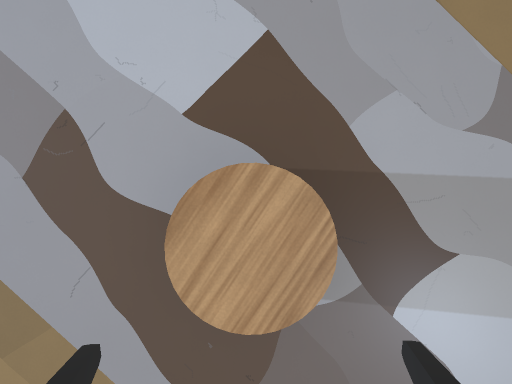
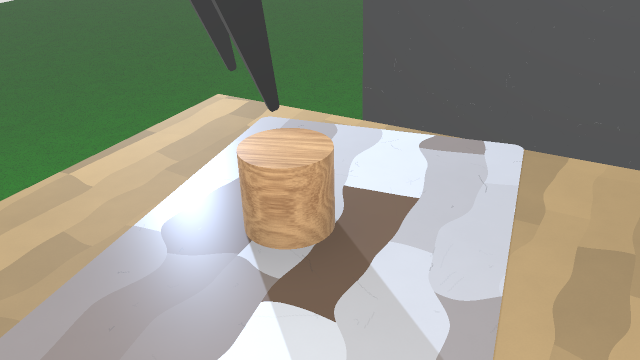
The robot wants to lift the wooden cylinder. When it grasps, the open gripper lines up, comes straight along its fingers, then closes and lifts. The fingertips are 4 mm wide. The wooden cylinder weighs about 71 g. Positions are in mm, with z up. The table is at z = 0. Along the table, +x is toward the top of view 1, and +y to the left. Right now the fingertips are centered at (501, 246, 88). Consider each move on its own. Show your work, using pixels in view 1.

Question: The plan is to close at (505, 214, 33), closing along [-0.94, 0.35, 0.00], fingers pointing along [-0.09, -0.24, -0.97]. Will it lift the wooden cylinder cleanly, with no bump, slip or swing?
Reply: Open fingertips: (305, 363) and (374, 183)
Their height above the table: 33 mm
Way in: clear.
The fingers overlap it by 19 mm from their tips.
They meet a corner or a slope.
That's too steep for friction to hold.
Answer: No

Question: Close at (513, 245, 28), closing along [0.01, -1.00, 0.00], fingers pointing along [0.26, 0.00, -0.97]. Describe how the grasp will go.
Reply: Open fingertips: (158, 252) and (346, 250)
Their height above the table: 28 mm
Way in: clear.
The fingers overlap it by 24 mm from their tips.
Width at the pads: 53 mm
Once gripped, the pads press on it about 5° from head-on.
Weight: about 71 g
Center of mass: (251, 237)
The pads can hold that.
Answer: It's held firmly, and lifts cleanly.

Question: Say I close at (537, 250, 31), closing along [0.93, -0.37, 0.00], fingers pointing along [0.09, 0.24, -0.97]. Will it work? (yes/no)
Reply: Open fingertips: (203, 272) and (273, 94)
Their height above the table: 31 mm
Way in: a finger hits the wooden cylinder at (213, 299).
Answer: no
